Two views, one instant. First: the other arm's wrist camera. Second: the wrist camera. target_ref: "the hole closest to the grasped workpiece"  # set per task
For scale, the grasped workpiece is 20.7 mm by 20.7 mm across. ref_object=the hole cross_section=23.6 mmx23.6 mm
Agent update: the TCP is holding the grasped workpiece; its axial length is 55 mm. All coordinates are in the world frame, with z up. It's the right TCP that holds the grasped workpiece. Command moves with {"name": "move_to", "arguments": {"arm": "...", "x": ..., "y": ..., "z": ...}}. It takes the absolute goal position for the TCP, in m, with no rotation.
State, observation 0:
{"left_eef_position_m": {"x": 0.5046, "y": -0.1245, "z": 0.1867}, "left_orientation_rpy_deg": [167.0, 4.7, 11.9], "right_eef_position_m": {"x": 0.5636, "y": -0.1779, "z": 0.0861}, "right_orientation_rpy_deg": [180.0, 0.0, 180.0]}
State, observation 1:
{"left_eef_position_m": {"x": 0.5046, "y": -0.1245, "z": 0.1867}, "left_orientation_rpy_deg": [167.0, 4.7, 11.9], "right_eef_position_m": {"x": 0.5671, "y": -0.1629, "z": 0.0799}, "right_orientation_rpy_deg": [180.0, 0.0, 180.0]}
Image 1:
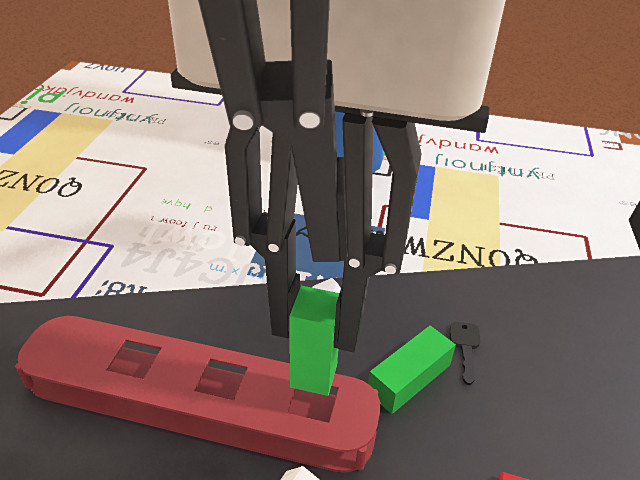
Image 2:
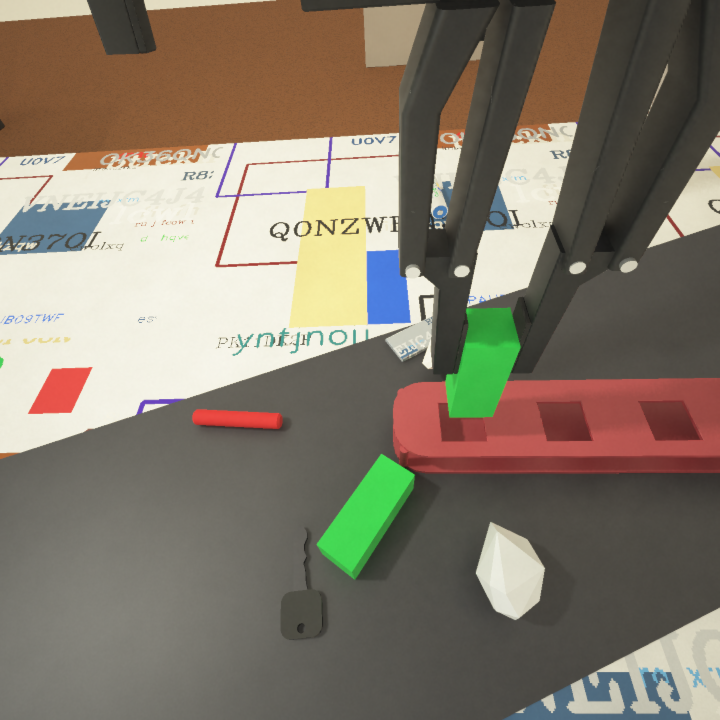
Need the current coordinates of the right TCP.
{"x": 0.5671, "y": -0.1629, "z": 0.0799}
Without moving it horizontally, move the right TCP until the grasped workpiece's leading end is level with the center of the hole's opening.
{"name": "move_to", "arguments": {"arm": "right", "x": 0.5671, "y": -0.1629, "z": 0.0575}}
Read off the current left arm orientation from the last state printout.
[167.0, 4.7, 11.9]
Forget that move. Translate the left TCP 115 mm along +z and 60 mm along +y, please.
{"name": "move_to", "arguments": {"arm": "left", "x": 0.5046, "y": -0.0645, "z": 0.3017}}
